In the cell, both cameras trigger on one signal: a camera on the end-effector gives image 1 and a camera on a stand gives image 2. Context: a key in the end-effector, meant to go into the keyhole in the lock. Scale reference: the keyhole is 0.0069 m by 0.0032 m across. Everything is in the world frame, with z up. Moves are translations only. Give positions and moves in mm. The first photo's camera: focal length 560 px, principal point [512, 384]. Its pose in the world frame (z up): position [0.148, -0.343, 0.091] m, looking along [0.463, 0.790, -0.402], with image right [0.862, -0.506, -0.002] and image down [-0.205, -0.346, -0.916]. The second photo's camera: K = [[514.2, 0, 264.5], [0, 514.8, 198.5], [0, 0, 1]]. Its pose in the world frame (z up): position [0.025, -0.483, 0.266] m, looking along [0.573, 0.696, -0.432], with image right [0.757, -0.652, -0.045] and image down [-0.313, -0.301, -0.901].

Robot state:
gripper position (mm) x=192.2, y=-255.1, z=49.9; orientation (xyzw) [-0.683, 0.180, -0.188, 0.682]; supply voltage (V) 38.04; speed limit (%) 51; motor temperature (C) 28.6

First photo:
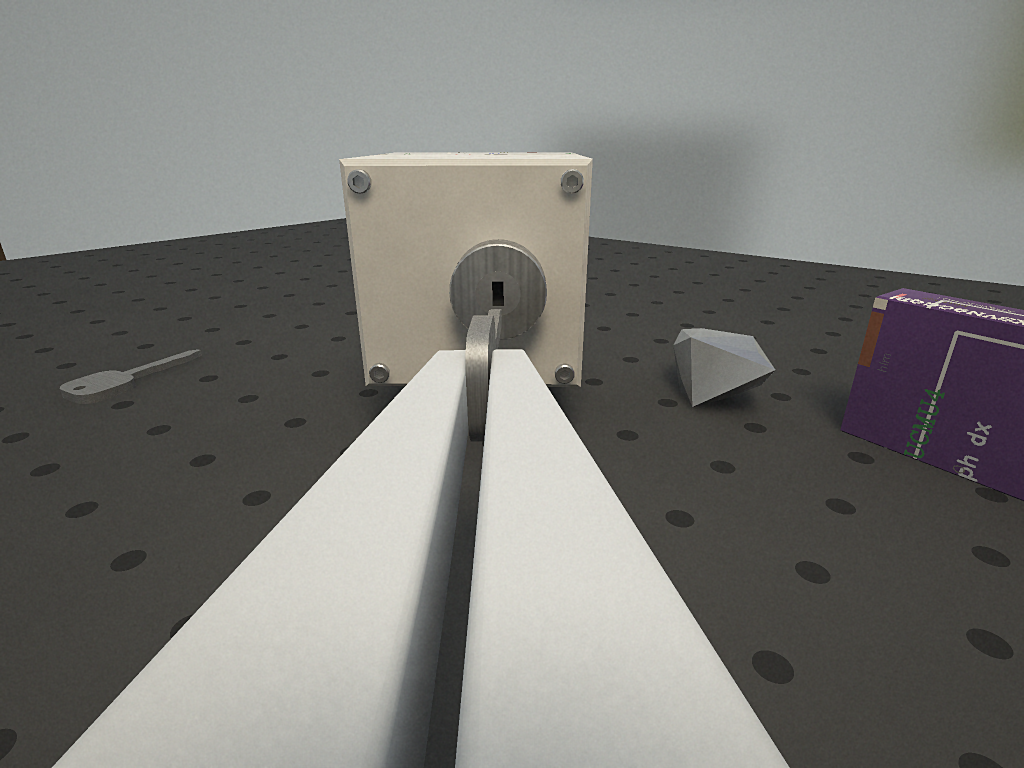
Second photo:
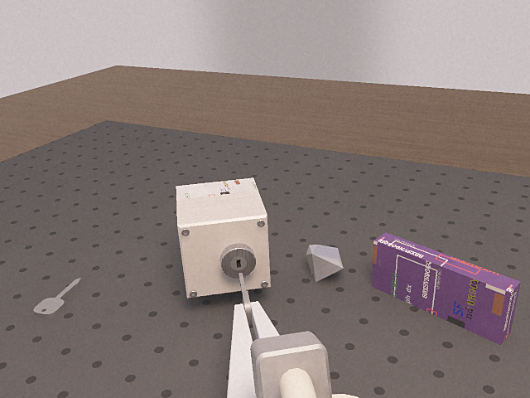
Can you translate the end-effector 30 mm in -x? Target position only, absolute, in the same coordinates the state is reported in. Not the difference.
x=162.2, y=-255.1, z=49.9
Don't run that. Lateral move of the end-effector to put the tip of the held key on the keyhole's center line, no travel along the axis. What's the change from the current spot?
x=0.0, y=0.0, z=2.0
